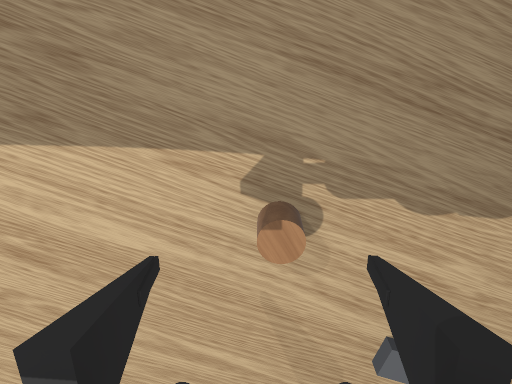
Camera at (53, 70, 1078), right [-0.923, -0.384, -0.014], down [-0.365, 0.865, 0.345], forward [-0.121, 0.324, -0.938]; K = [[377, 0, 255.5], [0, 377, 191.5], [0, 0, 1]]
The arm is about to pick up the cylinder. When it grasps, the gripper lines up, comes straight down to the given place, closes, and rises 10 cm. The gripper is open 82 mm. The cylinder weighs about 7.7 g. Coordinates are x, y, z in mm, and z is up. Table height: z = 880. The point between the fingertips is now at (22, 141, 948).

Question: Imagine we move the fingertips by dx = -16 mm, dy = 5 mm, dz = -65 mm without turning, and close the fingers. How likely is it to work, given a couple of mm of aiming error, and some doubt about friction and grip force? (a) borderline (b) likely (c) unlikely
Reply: b

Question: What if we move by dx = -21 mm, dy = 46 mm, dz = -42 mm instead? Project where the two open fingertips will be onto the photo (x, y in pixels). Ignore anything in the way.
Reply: (191, 303) and (341, 303)

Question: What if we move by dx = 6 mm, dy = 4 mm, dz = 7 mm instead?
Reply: (137, 275) and (353, 275)
